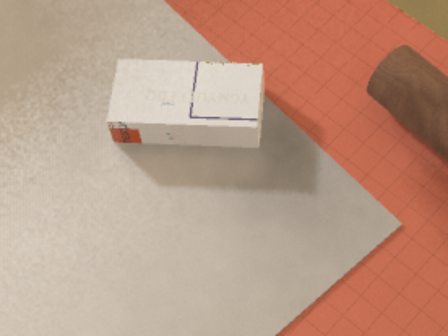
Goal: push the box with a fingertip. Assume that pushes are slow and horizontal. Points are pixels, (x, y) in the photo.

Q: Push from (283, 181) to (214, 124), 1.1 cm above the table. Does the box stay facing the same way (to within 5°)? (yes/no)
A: no
